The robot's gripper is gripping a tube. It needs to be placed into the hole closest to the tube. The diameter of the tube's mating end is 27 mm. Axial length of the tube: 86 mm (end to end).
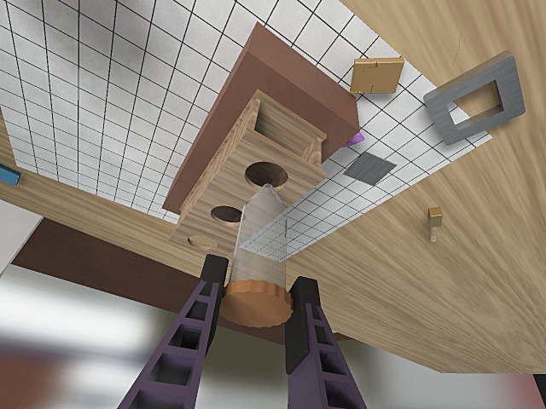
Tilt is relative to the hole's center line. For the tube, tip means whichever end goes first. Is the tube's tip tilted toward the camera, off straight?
No.
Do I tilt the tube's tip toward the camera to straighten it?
Yes.
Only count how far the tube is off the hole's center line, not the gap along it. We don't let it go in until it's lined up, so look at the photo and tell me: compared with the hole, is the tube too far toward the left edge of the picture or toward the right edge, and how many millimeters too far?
Toward the right edge, 2.0 mm
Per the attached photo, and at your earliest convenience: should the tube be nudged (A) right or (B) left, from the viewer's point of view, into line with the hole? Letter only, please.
B
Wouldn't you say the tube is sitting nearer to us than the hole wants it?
No
